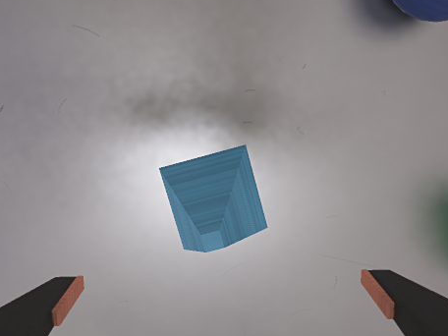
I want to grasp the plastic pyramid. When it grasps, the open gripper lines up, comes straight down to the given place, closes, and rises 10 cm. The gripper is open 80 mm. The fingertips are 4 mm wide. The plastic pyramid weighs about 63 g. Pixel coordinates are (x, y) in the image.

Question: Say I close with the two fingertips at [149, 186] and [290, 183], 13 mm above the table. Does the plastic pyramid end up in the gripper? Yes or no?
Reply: Yes
